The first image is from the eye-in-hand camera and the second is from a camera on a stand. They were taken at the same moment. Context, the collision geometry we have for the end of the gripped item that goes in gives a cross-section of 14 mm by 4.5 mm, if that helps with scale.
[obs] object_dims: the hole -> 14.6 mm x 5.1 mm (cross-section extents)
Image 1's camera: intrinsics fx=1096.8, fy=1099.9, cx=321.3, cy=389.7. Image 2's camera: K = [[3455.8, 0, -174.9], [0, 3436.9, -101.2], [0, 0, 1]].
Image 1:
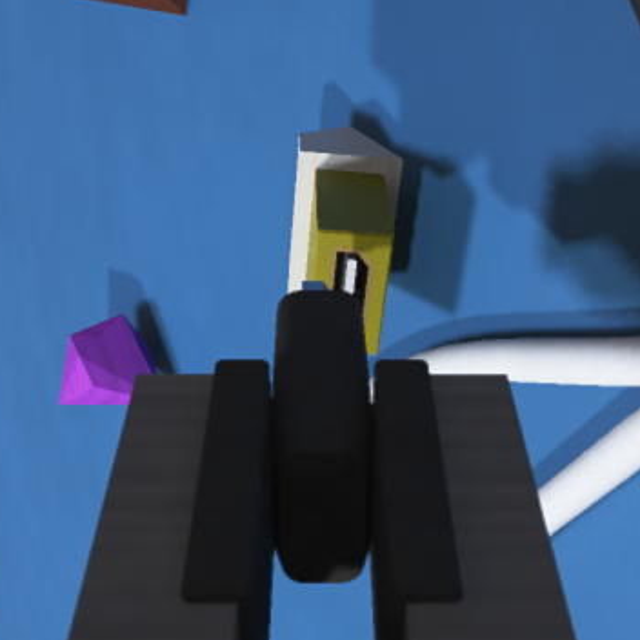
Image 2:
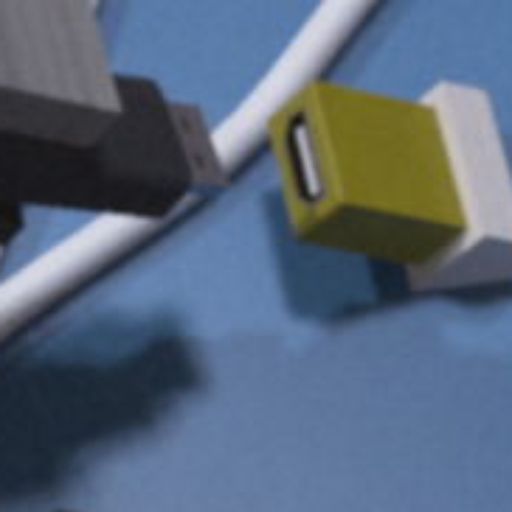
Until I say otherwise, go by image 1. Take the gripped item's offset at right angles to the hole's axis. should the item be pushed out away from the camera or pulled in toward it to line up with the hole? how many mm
pushed out away from the camera, 8 mm
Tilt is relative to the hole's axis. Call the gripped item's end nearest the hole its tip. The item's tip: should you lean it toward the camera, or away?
toward
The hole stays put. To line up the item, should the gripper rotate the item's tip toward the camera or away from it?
Rotate the tip 5° toward the camera.
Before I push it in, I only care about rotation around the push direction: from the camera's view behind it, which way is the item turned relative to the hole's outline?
Counterclockwise
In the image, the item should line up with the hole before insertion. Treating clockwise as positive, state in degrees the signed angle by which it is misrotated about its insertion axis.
-5°
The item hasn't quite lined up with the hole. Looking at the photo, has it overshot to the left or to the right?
It has overshot to the left.
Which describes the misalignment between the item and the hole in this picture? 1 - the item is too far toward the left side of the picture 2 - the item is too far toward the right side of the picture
1
